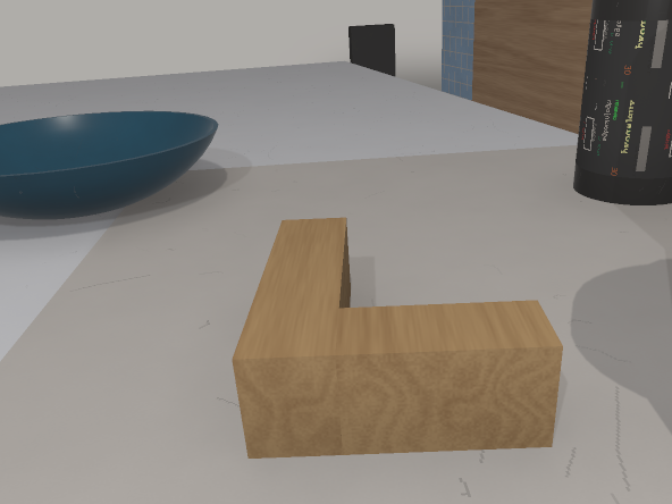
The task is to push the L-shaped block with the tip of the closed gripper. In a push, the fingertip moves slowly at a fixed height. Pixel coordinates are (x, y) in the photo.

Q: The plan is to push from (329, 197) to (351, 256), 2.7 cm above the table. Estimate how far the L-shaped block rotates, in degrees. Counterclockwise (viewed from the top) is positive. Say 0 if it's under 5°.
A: 0
